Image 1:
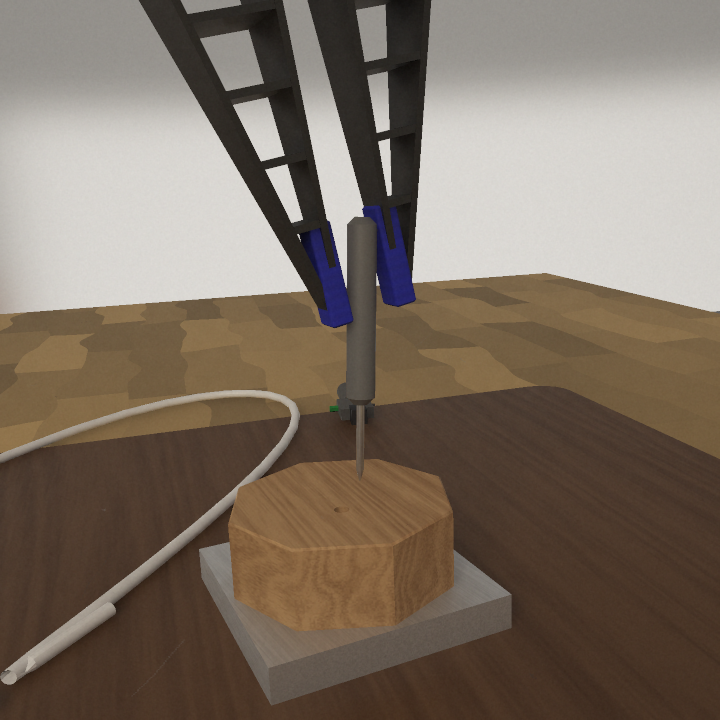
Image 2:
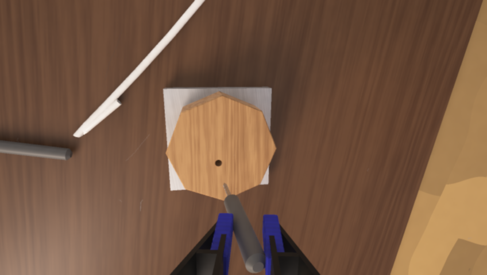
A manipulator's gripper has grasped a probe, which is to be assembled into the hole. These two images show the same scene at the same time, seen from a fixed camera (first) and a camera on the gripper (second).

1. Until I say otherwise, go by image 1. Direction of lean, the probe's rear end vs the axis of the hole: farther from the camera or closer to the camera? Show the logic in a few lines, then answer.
If it were straight, the probe would be seen about 68° from end-on
It's seen about 71° from end-on
Its rear end leans 71 - 68 = 3° farther from the camera, so its leading end points closer to the camera
Answer: farther
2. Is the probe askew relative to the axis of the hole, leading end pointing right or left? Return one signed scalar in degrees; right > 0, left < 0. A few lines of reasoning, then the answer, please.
Leading end at (359,480)
50 mm back along its center line: (361,276)
If it were straight, that would be at (351,277)
The difference has a component of 10.9 px right
At about 4.3 px/mm, that's 10.9 / 4.3 = 2.5 mm
Its rear end leans asin(2.5 / 50) = 3° that way, so its leading end points left
Answer: -3
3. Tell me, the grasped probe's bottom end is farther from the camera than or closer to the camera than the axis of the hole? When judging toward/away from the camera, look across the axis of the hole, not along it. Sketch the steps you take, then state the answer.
Image 1: leading end at (359,480), hole at (341,509)
Image 2: leading end at (224,182), hole at (218,163)
Let g be the gap along the axis, d the offset away from image 1's camera, and s the offset to the right in image 1
s ≈ 4.9 mm
In image 1 it looks 6.7 mm out along the axis: 0.91 g + 0.41 d - 0.01 s = 6.7
In image 2 it looks 10.8 mm out along the axis: 0.36 g - 0.78 d + 0.5 s = 10.8
Solving: g = 10.1 mm, d = -6.0 mm
Answer: closer
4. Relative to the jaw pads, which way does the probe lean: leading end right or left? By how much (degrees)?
left, 15°
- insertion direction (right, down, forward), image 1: [0.04, 0.97, 0.23]
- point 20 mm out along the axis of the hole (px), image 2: (221,177)
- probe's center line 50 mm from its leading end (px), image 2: (247,239)
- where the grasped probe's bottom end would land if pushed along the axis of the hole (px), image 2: (222,175)
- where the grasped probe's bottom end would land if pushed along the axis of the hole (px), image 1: (361,518)
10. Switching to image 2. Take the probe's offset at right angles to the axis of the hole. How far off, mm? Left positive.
-0.8 mm
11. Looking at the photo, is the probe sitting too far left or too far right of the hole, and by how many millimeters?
Too far right, 0.8 mm
